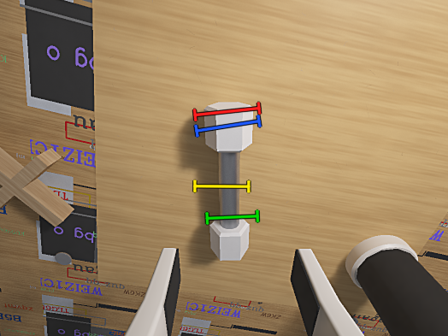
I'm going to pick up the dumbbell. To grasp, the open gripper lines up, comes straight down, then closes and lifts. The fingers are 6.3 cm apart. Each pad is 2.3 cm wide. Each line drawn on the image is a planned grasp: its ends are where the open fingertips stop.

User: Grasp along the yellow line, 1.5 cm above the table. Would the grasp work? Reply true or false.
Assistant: true
